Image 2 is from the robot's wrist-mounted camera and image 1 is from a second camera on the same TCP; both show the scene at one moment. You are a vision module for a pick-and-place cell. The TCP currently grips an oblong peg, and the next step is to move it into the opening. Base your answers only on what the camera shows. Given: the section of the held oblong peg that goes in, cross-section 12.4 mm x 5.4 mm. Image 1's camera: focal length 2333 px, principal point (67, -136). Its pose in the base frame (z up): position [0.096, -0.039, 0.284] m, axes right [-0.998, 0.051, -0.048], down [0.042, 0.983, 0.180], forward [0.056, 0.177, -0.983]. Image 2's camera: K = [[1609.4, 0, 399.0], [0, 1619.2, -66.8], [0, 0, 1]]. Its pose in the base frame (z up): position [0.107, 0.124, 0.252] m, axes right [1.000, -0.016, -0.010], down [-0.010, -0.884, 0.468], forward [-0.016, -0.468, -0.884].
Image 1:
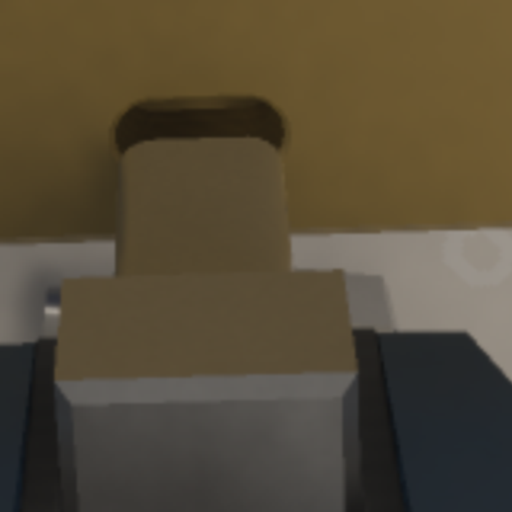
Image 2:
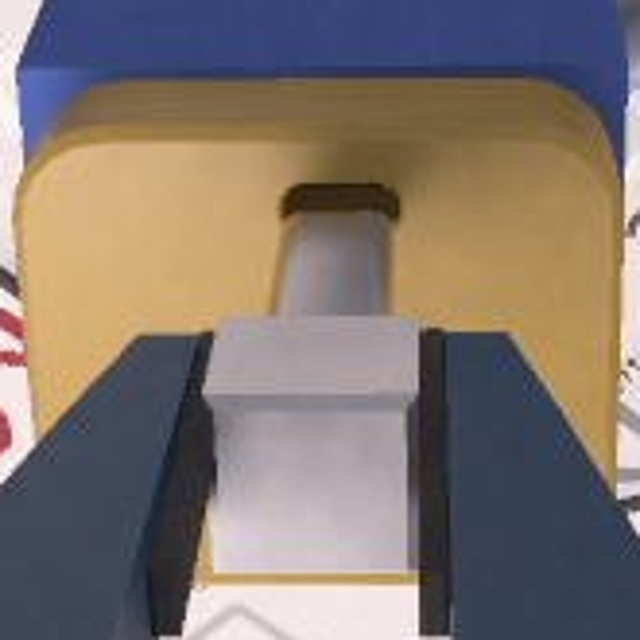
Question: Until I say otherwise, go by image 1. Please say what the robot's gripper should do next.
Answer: It's lined up and straight, so push it straight in.
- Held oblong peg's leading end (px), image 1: (200, 170)
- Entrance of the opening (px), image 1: (199, 137)
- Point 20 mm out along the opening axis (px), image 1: (203, 268)
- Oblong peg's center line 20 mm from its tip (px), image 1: (204, 309)
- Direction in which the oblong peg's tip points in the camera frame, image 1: [0.04, -0.34, 0.94]
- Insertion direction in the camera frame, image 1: [0.04, -0.34, 0.94]
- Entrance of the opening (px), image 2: (340, 210)
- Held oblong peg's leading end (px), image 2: (338, 234)
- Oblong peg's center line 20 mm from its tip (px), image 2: (328, 338)
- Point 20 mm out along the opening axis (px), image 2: (331, 307)
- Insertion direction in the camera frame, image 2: [0.01, -0.31, 0.95]
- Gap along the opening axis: 5 mm
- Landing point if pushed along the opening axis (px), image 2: (340, 210)
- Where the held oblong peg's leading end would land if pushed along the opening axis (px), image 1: (199, 137)
